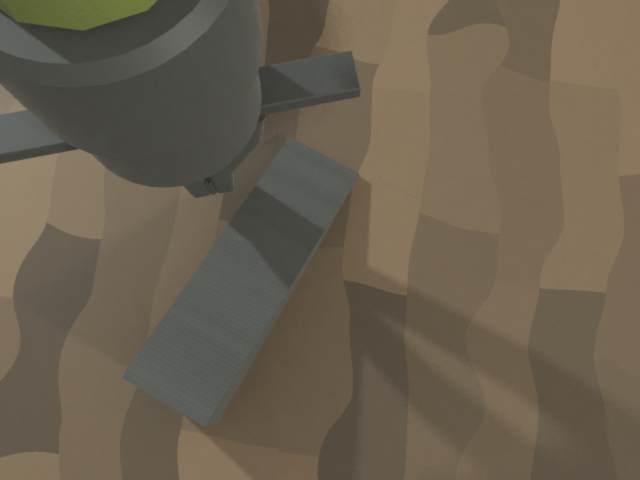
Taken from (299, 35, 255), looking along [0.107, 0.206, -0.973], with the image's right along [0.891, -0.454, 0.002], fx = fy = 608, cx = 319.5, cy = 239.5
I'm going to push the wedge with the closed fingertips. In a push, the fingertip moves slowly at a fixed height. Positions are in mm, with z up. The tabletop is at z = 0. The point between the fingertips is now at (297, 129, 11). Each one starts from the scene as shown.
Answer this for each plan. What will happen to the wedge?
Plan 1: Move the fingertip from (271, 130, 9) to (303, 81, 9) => It slides, and turns clockwise by about 35° (seen from above).
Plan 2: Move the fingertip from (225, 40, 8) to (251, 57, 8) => It slides along with almost no turn.
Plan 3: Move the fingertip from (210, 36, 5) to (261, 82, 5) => It slides, and turns clockwise by about 10° (seen from above).
